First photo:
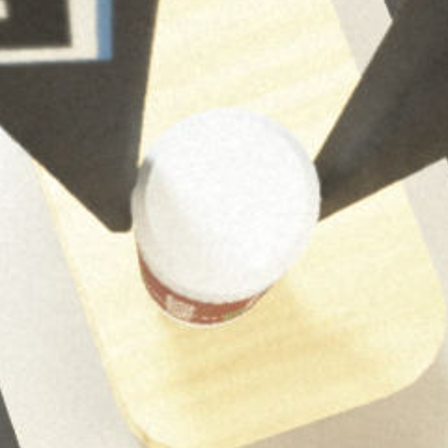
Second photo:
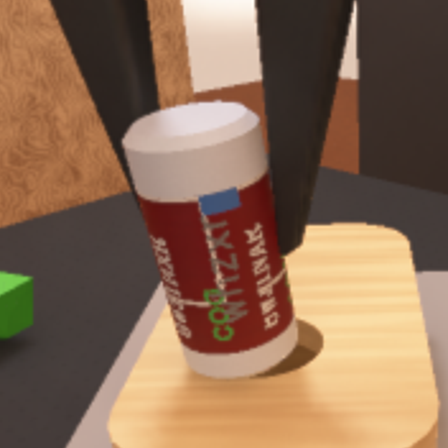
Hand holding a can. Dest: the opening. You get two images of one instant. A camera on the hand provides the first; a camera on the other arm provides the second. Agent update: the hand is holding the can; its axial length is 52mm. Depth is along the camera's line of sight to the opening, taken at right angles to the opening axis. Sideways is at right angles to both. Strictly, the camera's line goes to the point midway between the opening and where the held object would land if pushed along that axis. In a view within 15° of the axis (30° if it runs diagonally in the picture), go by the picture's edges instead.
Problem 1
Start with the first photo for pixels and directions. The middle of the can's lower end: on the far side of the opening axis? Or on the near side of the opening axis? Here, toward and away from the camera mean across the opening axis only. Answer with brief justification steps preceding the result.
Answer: The first photo: lower end at (204, 263), opening at (210, 233)
The second photo: lower end at (243, 350), opening at (262, 344)
Let g be the gap along the axis, d the offset away from the first photo's camera, and s the offset to the right in the first photo
s ≈ 1.2 mm
In the first photo it looks -5.7 mm out along the axis: 0.31 g + 0.95 d - 0.01 s = -5.7
In the second photo it looks -0.9 mm out along the axis: 0.87 g + 0.31 d - 0.39 s = -0.9
Solving: g = 1.9 mm, d = -6.6 mm
Answer: Near side
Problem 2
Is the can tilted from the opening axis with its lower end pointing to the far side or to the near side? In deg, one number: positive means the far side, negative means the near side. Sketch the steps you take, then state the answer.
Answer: If it were straight, the can would be seen about 16° from end-on
It's seen about 10° from end-on
Its back end leans 16 - 10 = 6° to the near side, so its lower end points to the far side
Answer: 6
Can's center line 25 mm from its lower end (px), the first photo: (212, 238)
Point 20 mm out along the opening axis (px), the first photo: (224, 198)
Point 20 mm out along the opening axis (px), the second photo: (255, 264)
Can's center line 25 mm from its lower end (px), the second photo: (219, 249)
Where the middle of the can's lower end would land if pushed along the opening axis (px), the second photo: (244, 357)
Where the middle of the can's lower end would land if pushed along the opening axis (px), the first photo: (203, 266)
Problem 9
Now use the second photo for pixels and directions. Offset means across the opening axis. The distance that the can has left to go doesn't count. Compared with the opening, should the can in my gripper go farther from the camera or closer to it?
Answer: It should go farther from the camera.
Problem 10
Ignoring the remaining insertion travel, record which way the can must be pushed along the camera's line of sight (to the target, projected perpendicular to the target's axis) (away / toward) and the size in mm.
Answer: Away, 5.0 mm
